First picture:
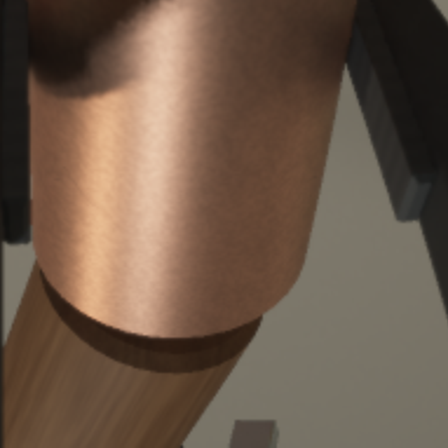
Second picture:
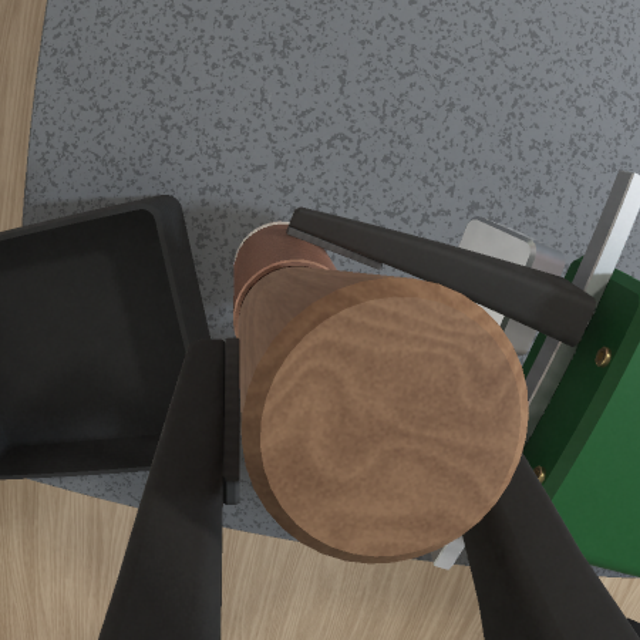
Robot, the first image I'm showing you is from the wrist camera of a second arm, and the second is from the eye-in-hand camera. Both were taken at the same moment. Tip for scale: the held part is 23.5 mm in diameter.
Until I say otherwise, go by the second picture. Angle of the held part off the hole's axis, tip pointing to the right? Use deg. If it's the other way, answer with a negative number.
-4

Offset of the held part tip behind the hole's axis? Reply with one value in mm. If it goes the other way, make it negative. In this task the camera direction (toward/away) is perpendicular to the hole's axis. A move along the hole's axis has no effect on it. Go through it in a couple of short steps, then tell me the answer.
The second picture: tip at (295, 324), hole at (294, 319)
The first picture: tip at (158, 267), hole at (170, 234)
Let g be the gap along the axis, d the offset away from the second picture's camera, and s the offset to the right in the second picture
s ≈ 0.0 mm
In the second picture it looks 0.9 mm out along the axis: 0.34 g + 0.94 d = 0.9
In the first picture it looks 3.4 mm out along the axis: 0.7 g + 0.3 d + 0.65 s = 3.4
Solving: g = 5.3 mm, d = -0.9 mm
So: -0.9

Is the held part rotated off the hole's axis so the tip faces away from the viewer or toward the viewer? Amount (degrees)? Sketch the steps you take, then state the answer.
Tip at (295, 324)
50 mm back along its center line: (333, 365)
If it were straight, that would be at (329, 453)
The difference has a component of 78.5 px toward the viewer
At about 6.87 px/mm, that's 78.5 / 6.87 = 11.4 mm
Its tail end leans asin(11.4 / 50) = 13° that way, so its tip points away from the viewer
So: away, 13 degrees
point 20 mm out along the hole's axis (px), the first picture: (157, 359)
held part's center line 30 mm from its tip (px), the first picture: (84, 413)
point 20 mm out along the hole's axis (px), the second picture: (304, 356)
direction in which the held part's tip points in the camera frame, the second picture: [-0.02, -0.06, 1.00]
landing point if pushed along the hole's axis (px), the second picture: (293, 316)
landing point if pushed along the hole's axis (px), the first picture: (161, 230)
